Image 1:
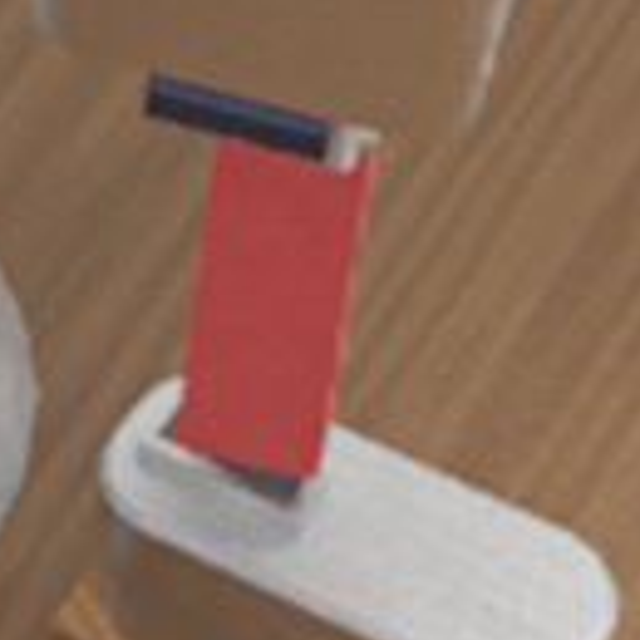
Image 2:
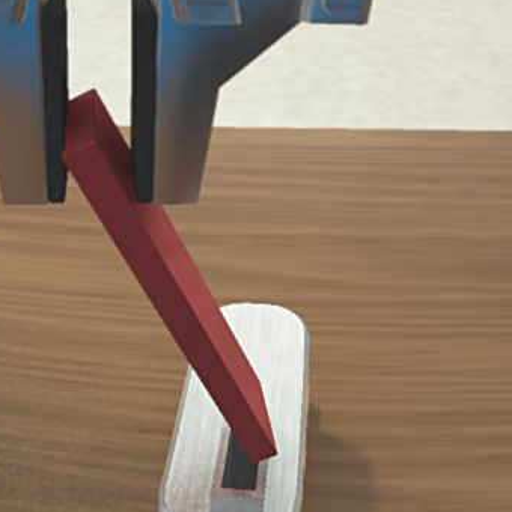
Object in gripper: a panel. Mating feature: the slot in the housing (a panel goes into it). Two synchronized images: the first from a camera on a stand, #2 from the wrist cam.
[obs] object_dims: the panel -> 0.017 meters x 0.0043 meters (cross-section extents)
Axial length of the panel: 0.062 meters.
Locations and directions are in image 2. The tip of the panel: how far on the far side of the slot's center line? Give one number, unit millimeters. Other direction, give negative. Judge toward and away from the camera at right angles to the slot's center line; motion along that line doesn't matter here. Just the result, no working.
+3
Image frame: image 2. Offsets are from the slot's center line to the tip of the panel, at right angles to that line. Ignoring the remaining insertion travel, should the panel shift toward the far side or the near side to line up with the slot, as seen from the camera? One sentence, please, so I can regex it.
It should shift toward the near side.
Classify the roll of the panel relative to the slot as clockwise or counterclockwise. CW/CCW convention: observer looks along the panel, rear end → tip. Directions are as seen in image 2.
counterclockwise
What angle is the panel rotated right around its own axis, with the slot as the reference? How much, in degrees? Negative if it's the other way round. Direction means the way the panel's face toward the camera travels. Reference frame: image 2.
+14
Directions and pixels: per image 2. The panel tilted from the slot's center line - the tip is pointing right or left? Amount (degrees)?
right, 22°
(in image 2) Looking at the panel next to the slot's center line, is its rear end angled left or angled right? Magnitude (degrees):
left, 22°
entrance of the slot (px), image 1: (234, 451)
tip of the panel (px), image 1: (248, 454)
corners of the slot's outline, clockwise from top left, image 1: (177, 402), (316, 466), (292, 501), (153, 435)
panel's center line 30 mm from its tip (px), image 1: (283, 228)
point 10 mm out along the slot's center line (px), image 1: (236, 400)
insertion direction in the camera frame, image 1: [0.04, 0.52, 0.85]
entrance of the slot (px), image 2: (244, 446)
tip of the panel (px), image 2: (257, 422)
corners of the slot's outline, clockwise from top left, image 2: (233, 407), (264, 409), (255, 490), (220, 488)
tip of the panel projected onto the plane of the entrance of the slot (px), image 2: (256, 435)
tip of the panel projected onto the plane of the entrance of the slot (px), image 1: (247, 472)
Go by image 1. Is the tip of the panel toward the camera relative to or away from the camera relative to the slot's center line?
toward
